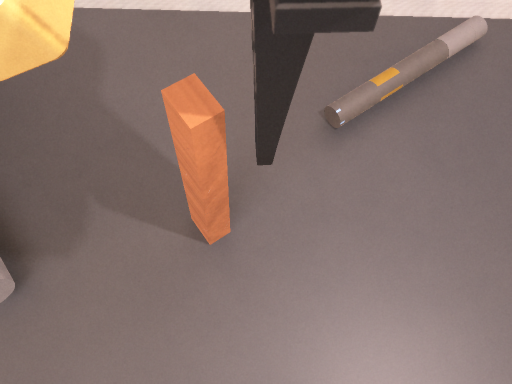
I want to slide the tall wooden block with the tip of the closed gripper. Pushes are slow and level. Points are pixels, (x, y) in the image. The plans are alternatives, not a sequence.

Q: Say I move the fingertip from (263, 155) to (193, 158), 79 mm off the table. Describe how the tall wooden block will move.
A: It starts to tip over.

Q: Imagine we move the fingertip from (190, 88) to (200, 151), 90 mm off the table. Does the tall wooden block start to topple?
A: Yes.
